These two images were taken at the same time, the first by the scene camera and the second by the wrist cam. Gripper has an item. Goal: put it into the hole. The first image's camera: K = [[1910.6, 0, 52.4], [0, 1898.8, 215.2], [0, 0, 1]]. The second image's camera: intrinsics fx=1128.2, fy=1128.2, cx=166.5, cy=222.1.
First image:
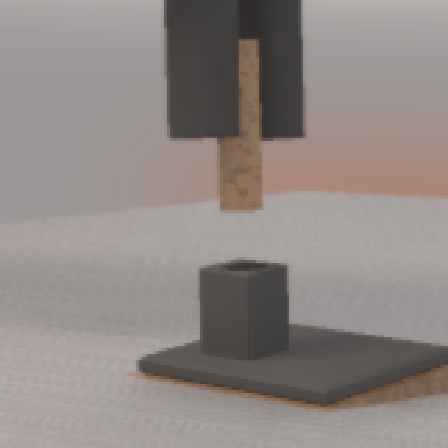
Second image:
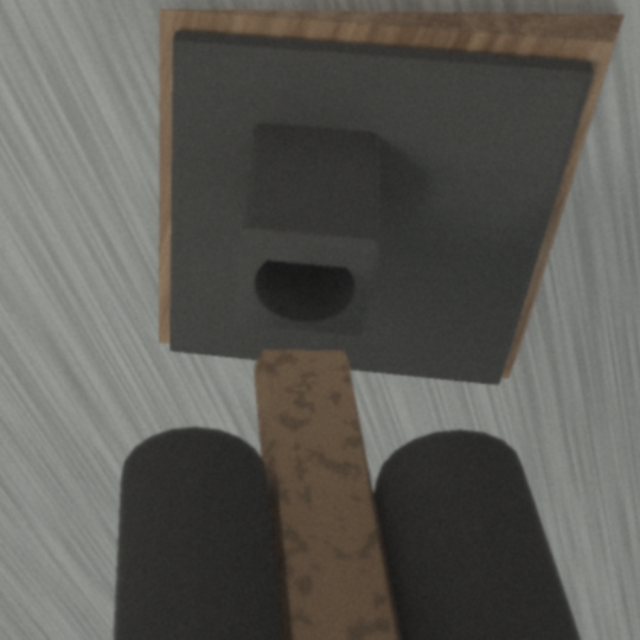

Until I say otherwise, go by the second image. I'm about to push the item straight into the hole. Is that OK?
No. Tilt the item's tail end 8° left and 6° farther from the camera, pivoting on its tip. Then slide it straight in.
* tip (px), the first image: (240, 211)
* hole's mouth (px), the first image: (243, 266)
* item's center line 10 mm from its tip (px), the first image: (239, 161)
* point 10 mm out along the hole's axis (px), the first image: (241, 217)
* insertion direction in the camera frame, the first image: [0.05, 0.99, 0.15]
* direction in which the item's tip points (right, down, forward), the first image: [0.03, 1.00, -0.01]
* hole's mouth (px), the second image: (304, 286)
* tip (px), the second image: (301, 370)
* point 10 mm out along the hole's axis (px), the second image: (299, 361)
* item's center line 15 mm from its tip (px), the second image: (318, 497)
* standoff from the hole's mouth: 11 mm
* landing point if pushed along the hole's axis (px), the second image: (306, 284)
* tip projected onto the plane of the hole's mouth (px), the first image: (242, 265)
